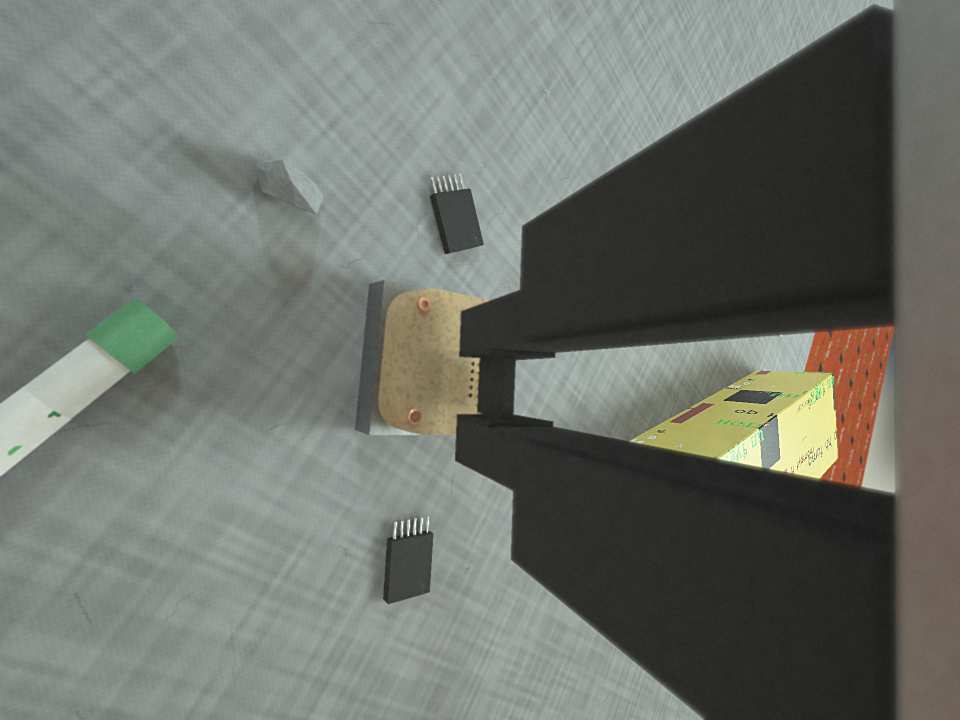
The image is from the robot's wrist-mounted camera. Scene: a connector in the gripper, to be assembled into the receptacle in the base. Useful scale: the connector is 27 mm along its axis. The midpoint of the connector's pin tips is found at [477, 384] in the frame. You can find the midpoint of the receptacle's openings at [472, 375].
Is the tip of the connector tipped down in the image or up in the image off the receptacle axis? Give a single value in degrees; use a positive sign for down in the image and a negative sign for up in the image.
0

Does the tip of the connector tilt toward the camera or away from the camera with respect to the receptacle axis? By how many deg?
Away, 20 degrees

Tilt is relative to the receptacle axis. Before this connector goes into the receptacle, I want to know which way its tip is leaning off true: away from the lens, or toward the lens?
Away from the lens

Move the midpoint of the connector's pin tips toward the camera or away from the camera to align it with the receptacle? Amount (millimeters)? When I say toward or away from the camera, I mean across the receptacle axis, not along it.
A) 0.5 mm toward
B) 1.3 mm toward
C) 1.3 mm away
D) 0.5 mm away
B

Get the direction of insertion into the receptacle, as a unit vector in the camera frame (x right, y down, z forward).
[-0.61, -0.02, 0.79]

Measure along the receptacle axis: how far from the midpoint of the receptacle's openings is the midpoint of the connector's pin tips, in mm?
1.5 mm

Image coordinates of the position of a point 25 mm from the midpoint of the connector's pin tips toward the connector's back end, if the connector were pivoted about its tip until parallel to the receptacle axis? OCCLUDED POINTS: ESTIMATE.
[533, 390]

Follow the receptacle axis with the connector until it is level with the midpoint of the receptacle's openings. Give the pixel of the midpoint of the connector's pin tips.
[474, 384]

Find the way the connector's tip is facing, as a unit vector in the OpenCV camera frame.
[-0.32, 0.02, 0.95]

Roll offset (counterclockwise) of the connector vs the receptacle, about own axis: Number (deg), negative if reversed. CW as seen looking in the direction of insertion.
2
